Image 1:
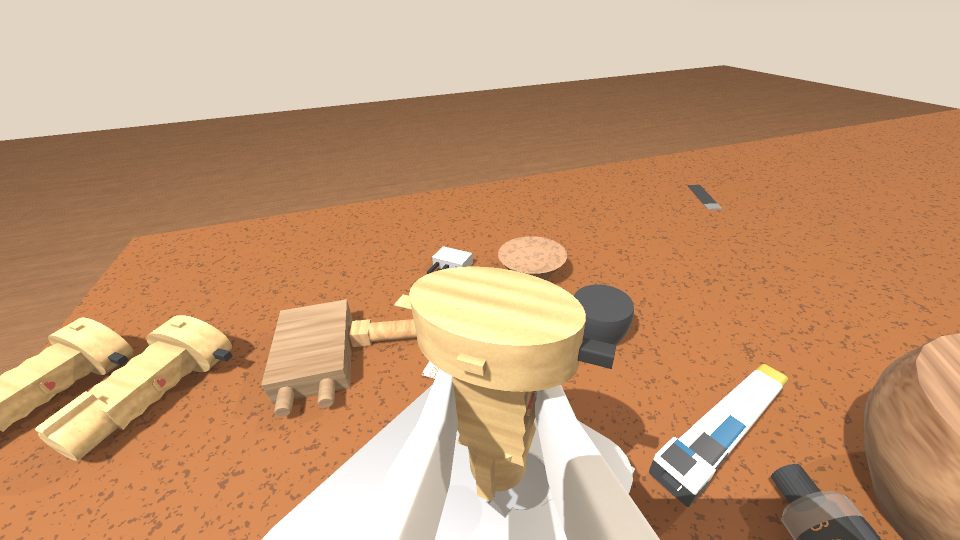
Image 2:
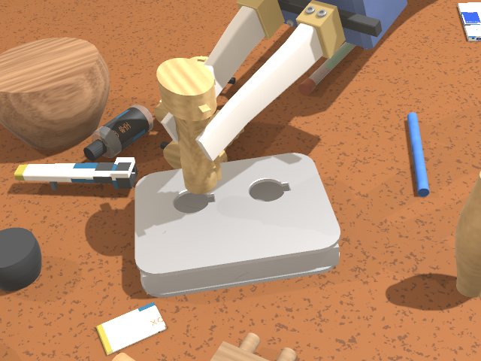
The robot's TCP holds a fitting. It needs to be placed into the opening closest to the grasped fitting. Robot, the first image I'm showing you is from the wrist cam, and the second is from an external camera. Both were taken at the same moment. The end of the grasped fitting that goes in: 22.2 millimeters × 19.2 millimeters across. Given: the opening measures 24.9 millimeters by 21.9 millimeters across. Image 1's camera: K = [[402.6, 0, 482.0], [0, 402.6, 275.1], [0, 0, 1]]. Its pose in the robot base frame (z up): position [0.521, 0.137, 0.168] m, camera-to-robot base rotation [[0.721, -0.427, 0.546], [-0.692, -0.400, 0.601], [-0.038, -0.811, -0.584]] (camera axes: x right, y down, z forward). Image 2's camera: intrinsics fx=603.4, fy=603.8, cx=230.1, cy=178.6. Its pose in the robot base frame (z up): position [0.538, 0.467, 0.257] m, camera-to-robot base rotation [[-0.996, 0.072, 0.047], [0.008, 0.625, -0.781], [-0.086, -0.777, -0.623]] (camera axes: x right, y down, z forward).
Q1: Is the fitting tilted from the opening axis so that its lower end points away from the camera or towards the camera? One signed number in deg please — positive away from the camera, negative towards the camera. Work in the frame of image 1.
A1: 0

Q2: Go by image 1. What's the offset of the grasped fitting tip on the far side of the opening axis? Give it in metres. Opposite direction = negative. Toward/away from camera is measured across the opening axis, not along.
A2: -0.0035

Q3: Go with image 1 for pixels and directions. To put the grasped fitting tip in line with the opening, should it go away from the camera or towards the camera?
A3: Away

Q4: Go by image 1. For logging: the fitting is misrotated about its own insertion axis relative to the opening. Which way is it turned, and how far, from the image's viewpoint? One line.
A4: counterclockwise 18 degrees

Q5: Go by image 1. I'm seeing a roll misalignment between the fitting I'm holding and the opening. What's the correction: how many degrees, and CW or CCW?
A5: 18° CW
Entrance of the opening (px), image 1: (519, 477)
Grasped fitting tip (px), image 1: (498, 464)
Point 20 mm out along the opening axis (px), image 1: (520, 447)
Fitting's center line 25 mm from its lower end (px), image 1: (496, 420)
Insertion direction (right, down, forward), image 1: [0.04, 0.81, 0.58]
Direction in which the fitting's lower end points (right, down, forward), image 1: [0.04, 0.81, 0.58]
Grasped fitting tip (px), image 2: (201, 184)
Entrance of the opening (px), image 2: (191, 200)
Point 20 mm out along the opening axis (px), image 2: (187, 174)
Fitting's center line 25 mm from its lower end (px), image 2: (195, 149)
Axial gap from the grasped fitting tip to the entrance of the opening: 0.0149 m
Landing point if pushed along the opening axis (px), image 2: (203, 203)
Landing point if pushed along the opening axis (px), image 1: (498, 486)
